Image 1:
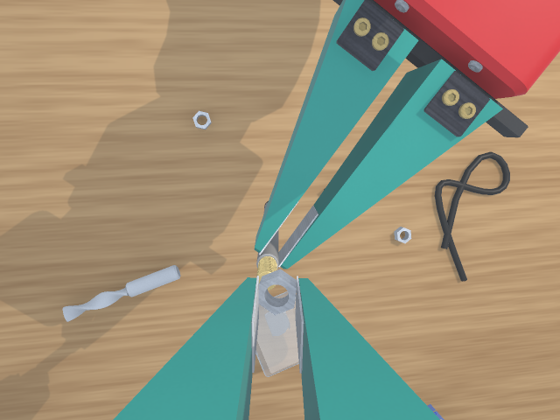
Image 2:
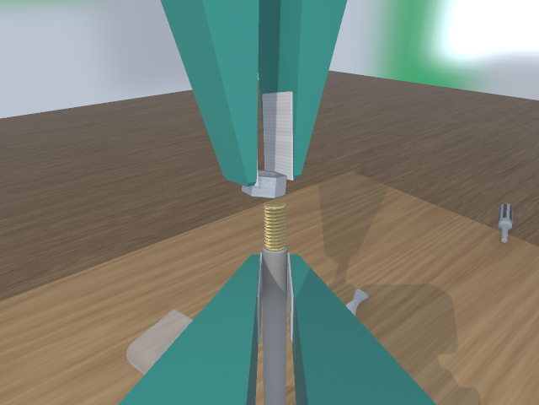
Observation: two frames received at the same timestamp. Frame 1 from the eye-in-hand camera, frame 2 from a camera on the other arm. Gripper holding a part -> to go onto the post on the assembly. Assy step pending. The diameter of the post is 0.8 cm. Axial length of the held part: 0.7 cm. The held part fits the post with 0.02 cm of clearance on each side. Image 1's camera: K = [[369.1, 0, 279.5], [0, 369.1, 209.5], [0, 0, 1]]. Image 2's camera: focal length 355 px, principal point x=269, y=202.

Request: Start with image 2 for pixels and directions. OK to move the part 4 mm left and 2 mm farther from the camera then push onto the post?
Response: No. That move goes the wrong way. Tilt the part's back end 6 deg left and 3 deg closer to the camera, pivoting on its leading end. Move the part 4 mm right and 2 mm farther from the camera. Then push it straight on.
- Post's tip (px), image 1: x=266, y=281
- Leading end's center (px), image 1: x=278, y=287
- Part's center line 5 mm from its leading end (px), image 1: x=277, y=293
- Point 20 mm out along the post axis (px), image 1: x=264, y=307
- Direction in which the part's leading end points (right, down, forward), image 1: [0.10, -0.23, 0.97]
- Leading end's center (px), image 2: x=263, y=193
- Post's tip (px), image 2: x=274, y=204
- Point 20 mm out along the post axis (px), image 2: x=274, y=146
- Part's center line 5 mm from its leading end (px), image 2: x=264, y=178
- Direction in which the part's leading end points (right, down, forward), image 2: [-0.09, 0.96, 0.25]
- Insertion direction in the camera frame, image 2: [0.00, 0.96, 0.30]
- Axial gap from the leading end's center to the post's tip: 5 mm
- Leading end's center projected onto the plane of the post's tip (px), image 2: x=263, y=206
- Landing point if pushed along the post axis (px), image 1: x=278, y=282

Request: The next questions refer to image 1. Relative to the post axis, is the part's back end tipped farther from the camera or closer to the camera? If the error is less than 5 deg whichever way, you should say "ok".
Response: ok
